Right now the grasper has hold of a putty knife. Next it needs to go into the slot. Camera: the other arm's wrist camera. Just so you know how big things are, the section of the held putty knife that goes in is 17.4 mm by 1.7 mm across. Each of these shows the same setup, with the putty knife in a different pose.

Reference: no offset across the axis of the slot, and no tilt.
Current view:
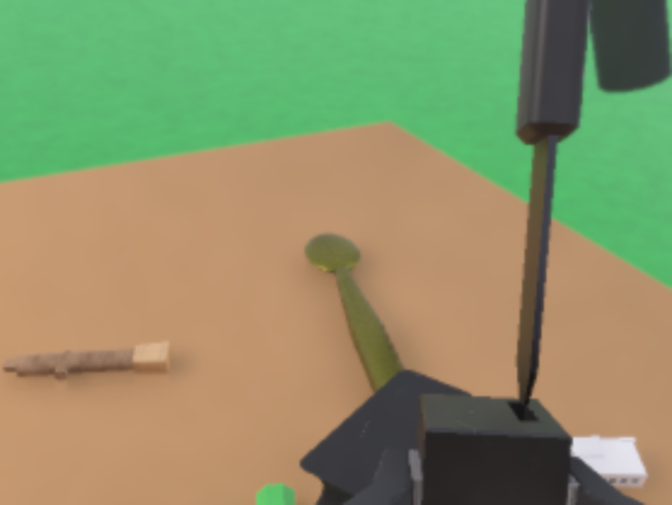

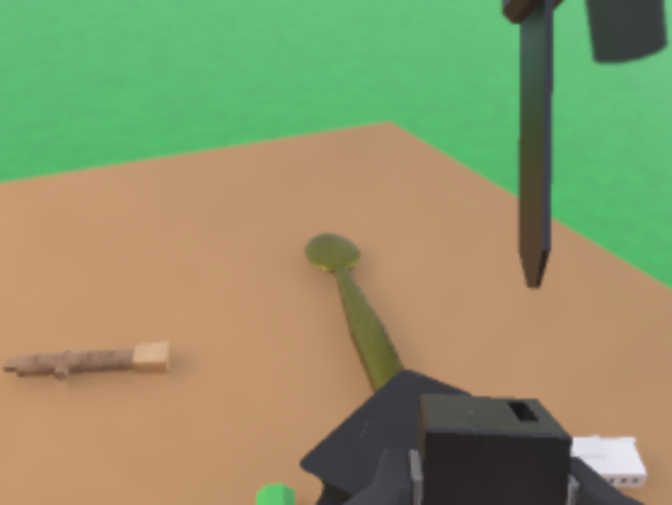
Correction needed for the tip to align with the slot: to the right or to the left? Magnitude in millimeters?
left, 0.1 mm
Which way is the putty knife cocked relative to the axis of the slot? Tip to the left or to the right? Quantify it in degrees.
right, 4°
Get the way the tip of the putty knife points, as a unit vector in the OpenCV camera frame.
[0.01, 0.99, 0.15]

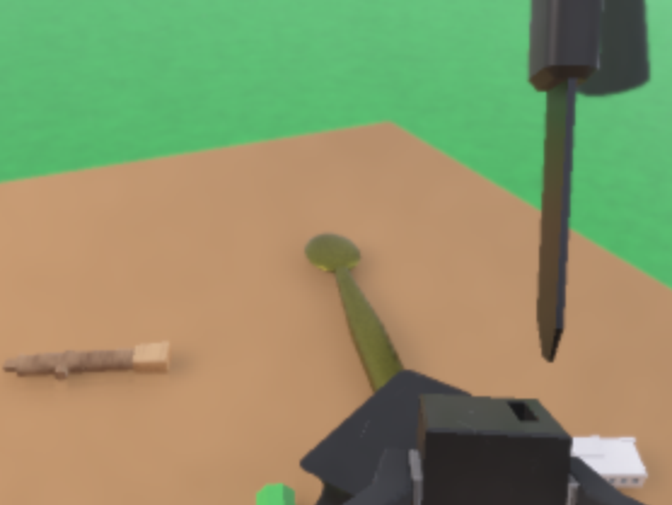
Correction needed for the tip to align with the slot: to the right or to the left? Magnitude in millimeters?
left, 4.3 mm
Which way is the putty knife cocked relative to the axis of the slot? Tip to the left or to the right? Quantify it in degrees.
right, 2°
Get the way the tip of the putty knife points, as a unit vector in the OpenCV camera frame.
[-0.02, 0.98, 0.20]

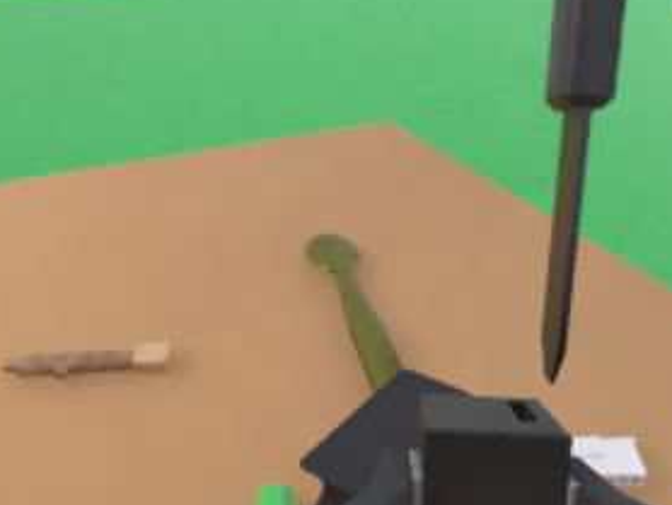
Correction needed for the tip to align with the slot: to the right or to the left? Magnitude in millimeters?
left, 5.0 mm
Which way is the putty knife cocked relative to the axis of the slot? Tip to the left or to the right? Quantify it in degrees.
left, 1°
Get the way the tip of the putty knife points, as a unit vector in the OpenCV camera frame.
[-0.06, 0.96, 0.26]

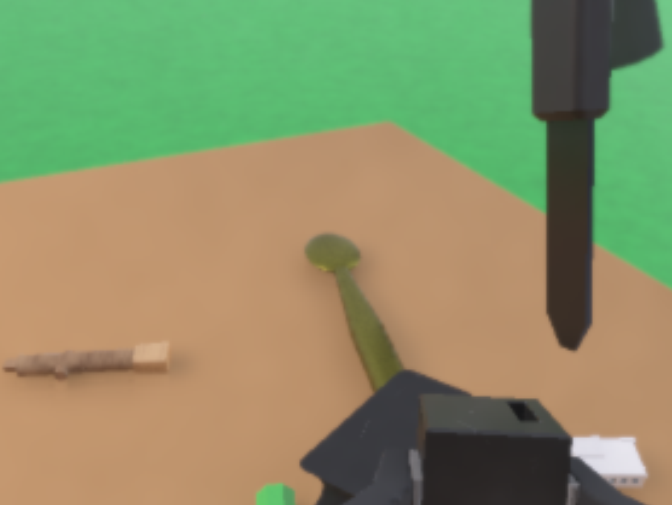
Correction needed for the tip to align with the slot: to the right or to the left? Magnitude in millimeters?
left, 9.1 mm
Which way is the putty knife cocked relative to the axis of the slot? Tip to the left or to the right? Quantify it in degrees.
right, 5°
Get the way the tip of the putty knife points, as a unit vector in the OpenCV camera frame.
[0.04, 0.95, 0.30]

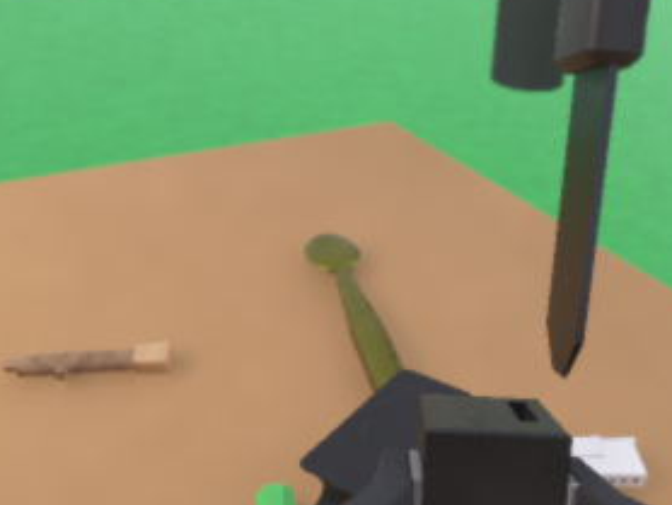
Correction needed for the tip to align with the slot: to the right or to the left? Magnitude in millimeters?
left, 6.7 mm
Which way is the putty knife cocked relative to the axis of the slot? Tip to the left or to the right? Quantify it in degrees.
left, 1°
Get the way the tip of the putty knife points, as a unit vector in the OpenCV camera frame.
[-0.07, 0.96, 0.26]

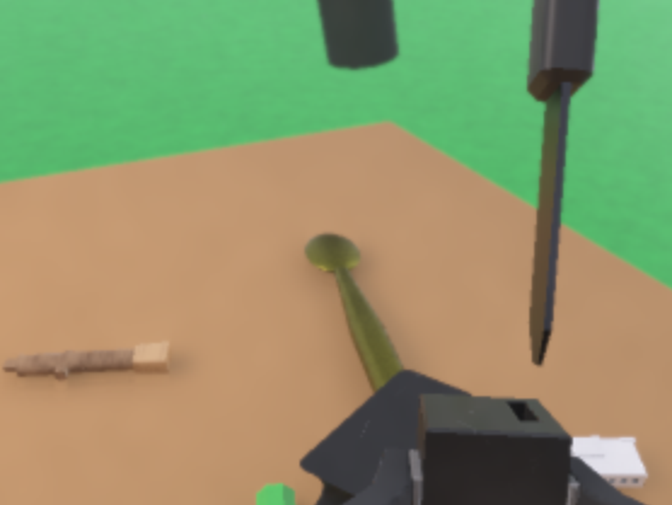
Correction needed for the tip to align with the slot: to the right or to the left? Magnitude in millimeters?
left, 2.2 mm
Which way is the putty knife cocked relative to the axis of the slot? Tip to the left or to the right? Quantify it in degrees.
0°
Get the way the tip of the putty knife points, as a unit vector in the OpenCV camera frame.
[-0.06, 0.99, 0.12]

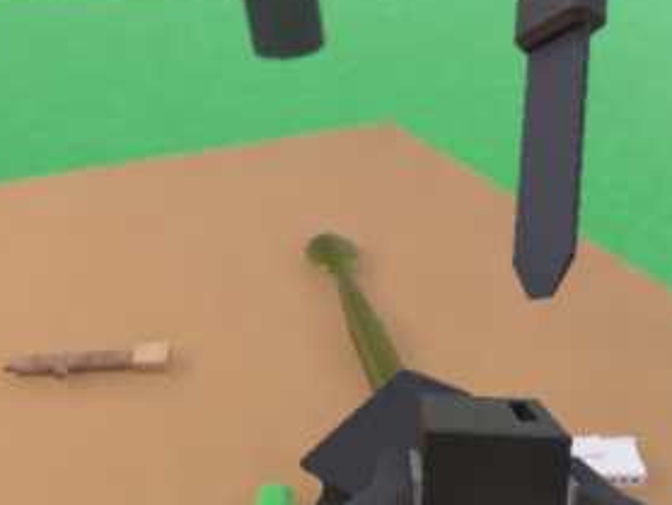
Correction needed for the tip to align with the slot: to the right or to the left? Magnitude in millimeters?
left, 1.7 mm
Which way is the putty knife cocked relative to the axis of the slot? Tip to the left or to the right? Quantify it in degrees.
right, 1°
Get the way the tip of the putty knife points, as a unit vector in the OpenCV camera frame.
[-0.08, 0.99, -0.08]
